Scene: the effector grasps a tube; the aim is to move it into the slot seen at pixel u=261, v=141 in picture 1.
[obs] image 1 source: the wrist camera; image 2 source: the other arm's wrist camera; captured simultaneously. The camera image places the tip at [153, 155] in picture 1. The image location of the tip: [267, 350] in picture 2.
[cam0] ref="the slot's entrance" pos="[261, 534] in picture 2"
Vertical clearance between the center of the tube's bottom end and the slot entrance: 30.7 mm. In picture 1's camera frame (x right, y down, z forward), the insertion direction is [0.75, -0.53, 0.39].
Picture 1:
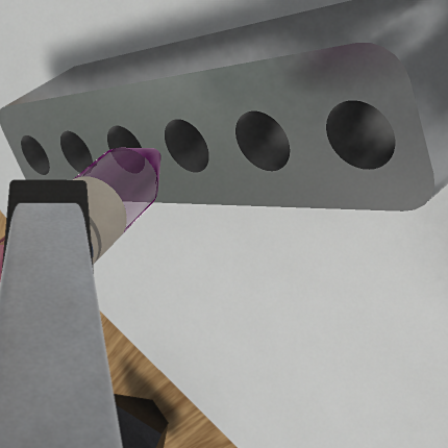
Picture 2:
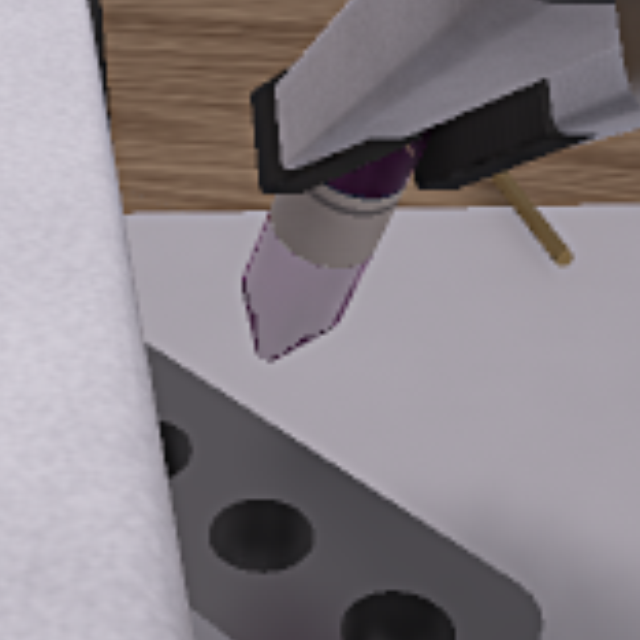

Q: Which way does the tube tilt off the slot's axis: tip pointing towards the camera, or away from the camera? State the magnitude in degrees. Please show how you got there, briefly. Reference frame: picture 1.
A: If it were straight, the tube would be seen about 55° from end-on
It's seen about 35° from end-on
Its tail end leans 55 - 35 = 20° towards the camera, so its tip points away from the camera
Answer: 20° away
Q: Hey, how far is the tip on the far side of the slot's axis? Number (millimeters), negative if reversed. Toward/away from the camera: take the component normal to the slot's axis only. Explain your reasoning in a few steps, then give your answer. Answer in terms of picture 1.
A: Picture 1: tip at [153, 155], slot at [261, 141]
Picture 2: tip at [267, 350], slot at [261, 534]
Let g be the gap along the axis, d the offset away from picture 1's camera, and s the offset downward in picture 1
s ≈ -14.4 mm
In picture 1 it looks 25.4 mm out along the axis: 0.75 g + 0.67 d + 0.03 s = 25.4
In picture 2 it looks 1.9 mm across the axis (right is positive): -0.91 d - 0.41 s = 1.9
Solving: g = 30.5 mm, d = 4.4 mm
Answer: 4.4
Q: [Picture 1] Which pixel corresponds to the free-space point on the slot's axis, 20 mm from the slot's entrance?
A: [216, 174]
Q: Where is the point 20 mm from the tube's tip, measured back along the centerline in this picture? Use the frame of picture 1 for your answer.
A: [120, 185]
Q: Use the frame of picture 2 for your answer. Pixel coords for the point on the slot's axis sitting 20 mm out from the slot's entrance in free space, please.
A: [259, 450]
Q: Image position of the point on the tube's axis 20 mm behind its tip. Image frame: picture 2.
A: [298, 281]
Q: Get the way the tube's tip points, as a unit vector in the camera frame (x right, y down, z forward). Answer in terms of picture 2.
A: [-0.16, 0.68, 0.71]
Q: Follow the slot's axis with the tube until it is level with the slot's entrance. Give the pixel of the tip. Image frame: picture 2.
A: [270, 480]
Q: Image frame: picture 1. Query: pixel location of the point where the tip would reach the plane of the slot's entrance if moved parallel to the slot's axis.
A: [225, 107]
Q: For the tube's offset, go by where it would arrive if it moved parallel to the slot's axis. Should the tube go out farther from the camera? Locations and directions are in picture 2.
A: No
